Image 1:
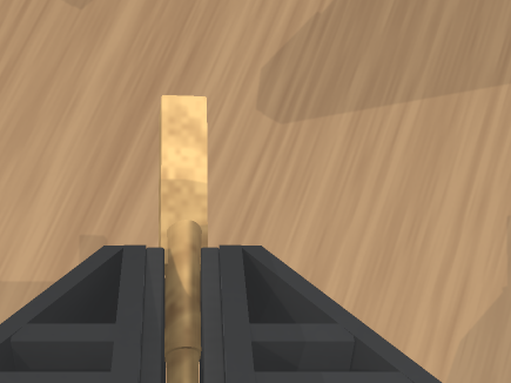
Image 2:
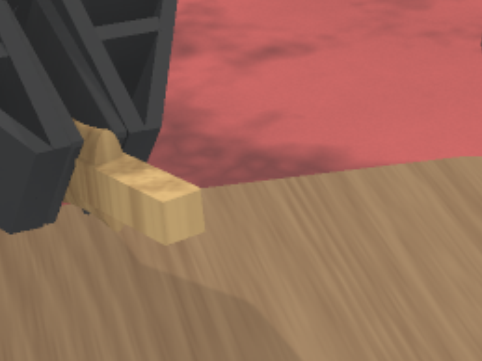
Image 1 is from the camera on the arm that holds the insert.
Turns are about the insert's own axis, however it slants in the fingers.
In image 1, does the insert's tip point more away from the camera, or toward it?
away
